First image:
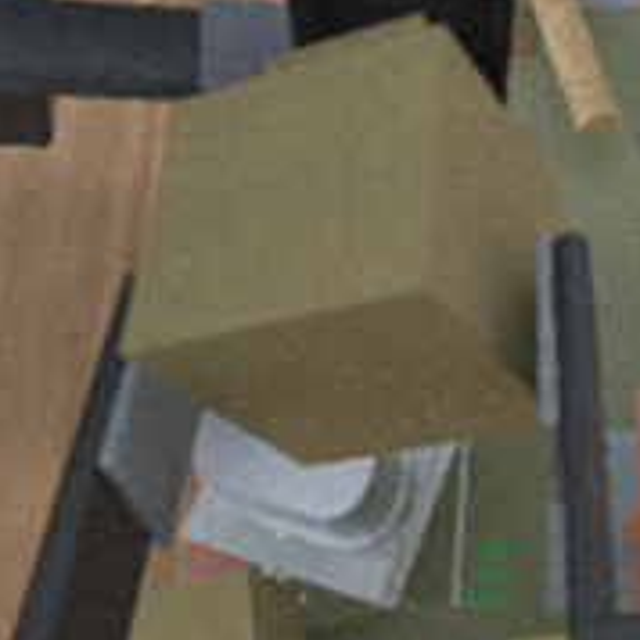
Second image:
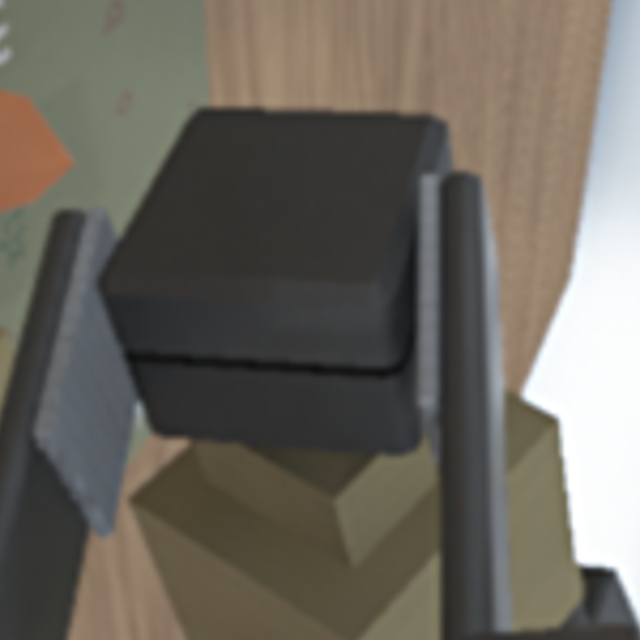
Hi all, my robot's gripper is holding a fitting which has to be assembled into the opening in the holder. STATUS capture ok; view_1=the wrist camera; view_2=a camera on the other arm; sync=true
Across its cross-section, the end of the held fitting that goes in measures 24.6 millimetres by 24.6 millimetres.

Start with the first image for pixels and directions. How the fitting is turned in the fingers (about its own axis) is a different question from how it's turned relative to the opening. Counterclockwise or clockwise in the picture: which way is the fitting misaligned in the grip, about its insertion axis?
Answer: counterclockwise
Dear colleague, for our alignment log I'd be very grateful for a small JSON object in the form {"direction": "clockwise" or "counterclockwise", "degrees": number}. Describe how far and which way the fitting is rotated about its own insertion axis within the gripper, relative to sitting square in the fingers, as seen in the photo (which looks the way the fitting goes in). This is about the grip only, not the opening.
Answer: {"direction": "counterclockwise", "degrees": 17}
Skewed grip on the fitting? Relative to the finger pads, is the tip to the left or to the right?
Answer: right
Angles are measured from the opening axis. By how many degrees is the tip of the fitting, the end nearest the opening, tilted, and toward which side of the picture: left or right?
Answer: 2° to the right
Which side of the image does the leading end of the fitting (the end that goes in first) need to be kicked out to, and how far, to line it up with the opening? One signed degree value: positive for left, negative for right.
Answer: 2°
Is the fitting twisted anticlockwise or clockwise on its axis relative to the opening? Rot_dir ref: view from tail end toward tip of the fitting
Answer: anticlockwise
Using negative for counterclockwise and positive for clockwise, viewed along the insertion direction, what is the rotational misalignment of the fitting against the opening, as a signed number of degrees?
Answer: -28°
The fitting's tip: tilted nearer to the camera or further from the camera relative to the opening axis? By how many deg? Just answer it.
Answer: 2° further
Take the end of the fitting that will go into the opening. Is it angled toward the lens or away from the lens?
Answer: Away from the lens
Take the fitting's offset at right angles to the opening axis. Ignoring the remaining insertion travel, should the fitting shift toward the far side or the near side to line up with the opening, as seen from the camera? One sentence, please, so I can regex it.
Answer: It should shift toward the far side.
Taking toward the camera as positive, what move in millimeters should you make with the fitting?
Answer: -1.0 mm
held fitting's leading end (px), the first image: (386, 87)
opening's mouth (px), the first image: (404, 59)
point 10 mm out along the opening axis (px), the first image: (401, 113)
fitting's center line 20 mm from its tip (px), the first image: (375, 200)
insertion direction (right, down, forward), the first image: [-0.04, -0.86, 0.51]
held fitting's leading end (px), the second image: (329, 393)
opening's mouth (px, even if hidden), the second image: (316, 342)
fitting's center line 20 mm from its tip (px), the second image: (358, 502)
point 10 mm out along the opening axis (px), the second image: (330, 399)
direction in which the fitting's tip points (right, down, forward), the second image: [-0.10, -0.80, -0.60]
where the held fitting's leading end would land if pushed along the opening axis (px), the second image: (320, 357)
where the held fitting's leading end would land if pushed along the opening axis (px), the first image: (388, 53)
